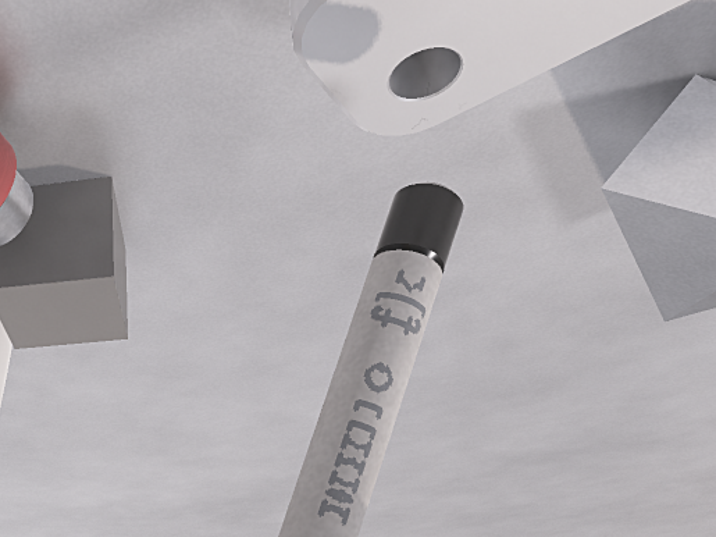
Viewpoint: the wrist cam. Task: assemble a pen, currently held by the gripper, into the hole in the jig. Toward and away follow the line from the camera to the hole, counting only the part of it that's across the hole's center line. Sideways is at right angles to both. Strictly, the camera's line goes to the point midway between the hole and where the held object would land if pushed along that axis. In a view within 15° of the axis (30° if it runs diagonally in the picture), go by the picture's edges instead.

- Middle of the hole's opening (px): (424, 75)
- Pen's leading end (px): (429, 199)
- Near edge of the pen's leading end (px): (428, 181)
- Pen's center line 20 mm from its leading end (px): (386, 328)
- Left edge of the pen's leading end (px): (402, 199)
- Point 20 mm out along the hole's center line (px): (441, 194)
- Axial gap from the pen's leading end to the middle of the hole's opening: 22 mm
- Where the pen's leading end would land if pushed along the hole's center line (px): (411, 65)
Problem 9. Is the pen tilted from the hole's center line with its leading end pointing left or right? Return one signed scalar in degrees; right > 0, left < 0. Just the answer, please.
21
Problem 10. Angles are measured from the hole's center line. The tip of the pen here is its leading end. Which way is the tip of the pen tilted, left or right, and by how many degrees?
Right, 21 degrees
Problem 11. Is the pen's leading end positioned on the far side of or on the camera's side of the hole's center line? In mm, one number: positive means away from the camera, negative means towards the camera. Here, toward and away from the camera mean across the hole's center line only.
-3
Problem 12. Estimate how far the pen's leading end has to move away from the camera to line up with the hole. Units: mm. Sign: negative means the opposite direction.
3
